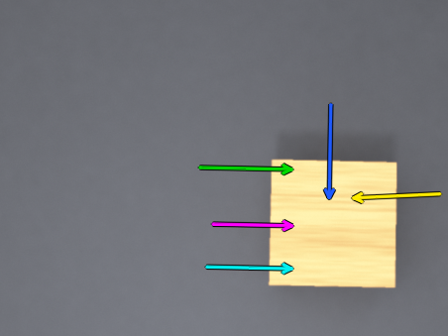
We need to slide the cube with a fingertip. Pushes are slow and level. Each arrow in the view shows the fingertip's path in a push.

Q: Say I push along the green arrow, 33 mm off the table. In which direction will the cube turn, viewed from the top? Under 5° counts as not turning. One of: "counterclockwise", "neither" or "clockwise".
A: clockwise
